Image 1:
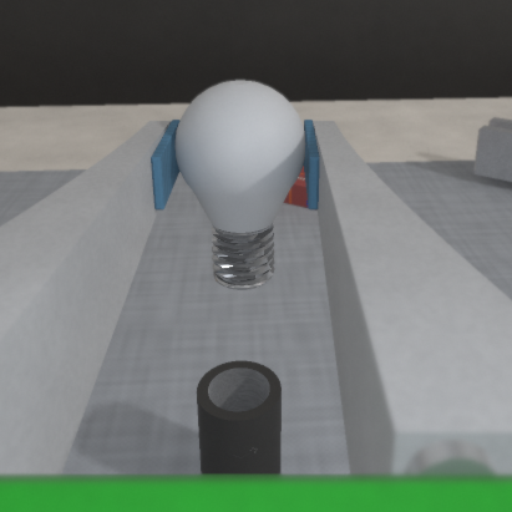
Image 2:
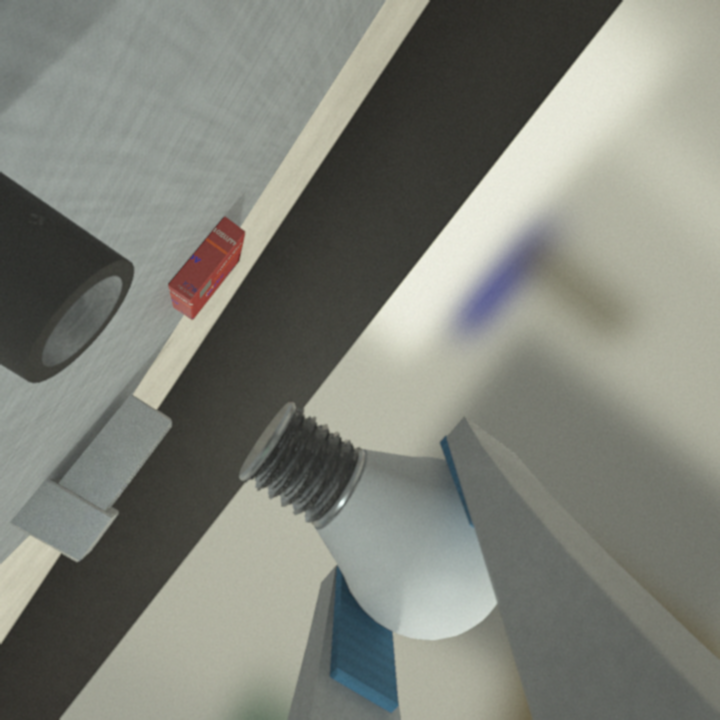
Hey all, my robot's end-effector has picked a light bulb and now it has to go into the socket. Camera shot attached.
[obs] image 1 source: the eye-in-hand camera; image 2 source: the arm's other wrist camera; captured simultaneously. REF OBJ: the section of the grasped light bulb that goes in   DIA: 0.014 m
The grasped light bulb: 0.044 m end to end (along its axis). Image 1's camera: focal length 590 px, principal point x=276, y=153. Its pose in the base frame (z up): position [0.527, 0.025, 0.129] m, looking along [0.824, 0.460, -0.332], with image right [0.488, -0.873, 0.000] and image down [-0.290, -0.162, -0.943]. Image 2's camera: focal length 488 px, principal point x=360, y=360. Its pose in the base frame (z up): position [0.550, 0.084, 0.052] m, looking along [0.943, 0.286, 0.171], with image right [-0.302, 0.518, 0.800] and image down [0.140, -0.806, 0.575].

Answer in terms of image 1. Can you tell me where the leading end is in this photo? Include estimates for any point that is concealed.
x=243, y=274

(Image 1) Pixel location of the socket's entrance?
x=239, y=388

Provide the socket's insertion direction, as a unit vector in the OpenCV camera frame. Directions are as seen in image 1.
[0.00, 0.94, 0.33]

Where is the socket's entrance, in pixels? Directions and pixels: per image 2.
x=84, y=321

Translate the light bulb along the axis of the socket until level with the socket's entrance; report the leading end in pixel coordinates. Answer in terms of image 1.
x=245, y=379

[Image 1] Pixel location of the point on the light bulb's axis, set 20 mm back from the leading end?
x=241, y=192

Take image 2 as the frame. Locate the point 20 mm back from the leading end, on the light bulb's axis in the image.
x=371, y=508

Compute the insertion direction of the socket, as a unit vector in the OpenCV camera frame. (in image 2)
[-0.80, -0.57, -0.17]

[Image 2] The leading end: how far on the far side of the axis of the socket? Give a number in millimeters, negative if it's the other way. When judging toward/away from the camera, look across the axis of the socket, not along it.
3.5

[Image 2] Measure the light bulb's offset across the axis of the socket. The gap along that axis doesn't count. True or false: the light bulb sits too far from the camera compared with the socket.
True

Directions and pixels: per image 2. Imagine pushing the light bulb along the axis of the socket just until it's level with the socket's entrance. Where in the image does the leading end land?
x=91, y=324

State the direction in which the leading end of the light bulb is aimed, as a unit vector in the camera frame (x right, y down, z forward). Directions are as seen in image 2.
[-0.80, -0.57, -0.17]

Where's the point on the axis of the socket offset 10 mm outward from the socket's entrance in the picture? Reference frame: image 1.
x=238, y=353

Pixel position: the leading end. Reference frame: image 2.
x=264, y=438

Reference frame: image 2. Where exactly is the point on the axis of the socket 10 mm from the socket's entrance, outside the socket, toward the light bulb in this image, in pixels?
x=150, y=364

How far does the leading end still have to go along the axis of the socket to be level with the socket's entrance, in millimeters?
28.7 mm

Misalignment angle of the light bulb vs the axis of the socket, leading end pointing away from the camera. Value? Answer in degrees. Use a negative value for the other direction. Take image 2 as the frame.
0
